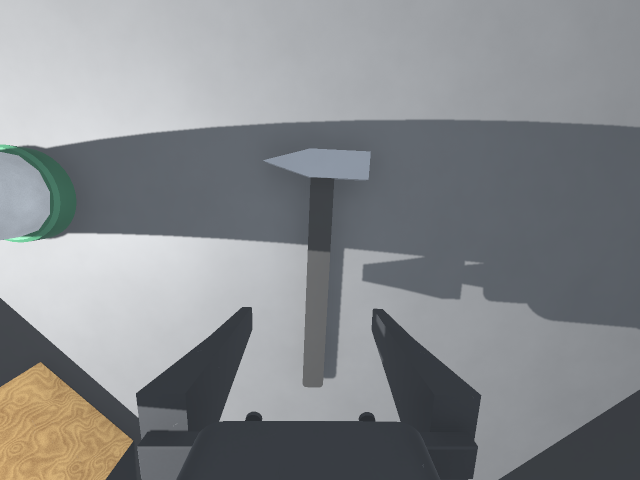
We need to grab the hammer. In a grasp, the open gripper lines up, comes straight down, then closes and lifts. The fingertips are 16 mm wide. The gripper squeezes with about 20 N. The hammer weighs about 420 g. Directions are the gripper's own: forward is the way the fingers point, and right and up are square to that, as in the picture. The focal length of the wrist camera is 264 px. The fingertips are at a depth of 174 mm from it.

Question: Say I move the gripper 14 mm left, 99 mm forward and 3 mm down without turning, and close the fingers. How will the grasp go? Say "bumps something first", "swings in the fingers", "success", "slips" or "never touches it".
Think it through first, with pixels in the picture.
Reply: Open fingertips: (261, 274) and (338, 275)
Their height above the table: 11 mm
Way in: clear.
The fingers overlap it by 8 mm from their tips.
Width at the pads: 25 mm
Once gripped, the pads press on it about 10° from head-on.
Weight: about 420 g
Center of mass: (325, 182), 94 mm horizontally from the middle of where it's gripped
That's more twist than the pads can resist.
Answer: swings in the fingers

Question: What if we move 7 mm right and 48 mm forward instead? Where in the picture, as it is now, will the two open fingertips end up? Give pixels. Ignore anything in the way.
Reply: (273, 290) and (368, 291)

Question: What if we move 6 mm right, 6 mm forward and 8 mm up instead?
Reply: (262, 302) and (379, 304)

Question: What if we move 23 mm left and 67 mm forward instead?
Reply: (244, 282) and (331, 284)

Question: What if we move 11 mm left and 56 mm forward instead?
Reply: (254, 286) and (345, 288)

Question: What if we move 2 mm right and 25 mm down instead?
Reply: (256, 352) and (373, 353)

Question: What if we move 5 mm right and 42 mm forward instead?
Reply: (271, 293) and (367, 294)

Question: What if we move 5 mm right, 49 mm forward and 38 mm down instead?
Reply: (272, 331) and (362, 332)

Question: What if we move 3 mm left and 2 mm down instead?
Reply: (247, 320) and (366, 322)
